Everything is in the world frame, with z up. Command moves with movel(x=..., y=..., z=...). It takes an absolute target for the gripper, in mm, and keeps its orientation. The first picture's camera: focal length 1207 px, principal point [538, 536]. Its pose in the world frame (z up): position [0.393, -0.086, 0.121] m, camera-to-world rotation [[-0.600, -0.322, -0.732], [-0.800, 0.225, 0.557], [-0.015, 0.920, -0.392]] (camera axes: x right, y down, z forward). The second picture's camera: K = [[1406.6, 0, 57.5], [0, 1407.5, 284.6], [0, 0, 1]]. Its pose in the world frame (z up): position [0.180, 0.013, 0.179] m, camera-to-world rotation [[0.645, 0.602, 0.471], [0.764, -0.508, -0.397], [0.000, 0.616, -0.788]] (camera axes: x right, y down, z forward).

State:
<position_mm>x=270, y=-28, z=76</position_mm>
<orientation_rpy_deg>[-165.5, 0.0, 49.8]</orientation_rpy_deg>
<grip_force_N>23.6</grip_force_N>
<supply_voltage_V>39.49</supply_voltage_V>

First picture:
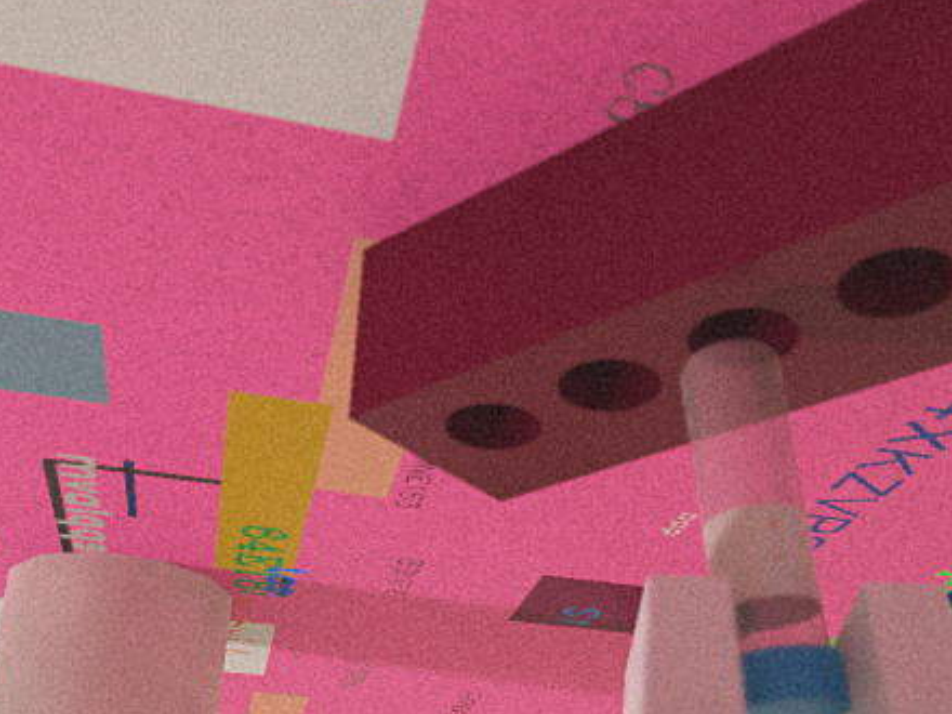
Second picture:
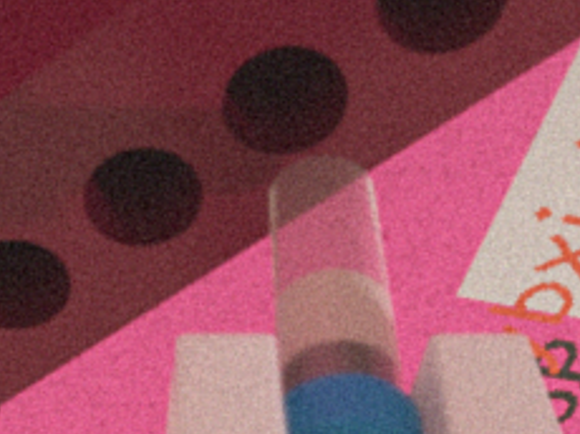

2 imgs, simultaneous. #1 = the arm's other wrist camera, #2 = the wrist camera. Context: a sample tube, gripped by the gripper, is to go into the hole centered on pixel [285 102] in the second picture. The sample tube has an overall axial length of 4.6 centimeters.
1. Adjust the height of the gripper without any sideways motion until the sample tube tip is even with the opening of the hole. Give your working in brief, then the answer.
Now at x=270, y=-28, z=76
Move by x=0, y=0, z=-9
x: 270 + 0 = 270
y: -28 + 0 = -28
z: 76 - 9 = 67
So: movel(x=270, y=-28, z=67)
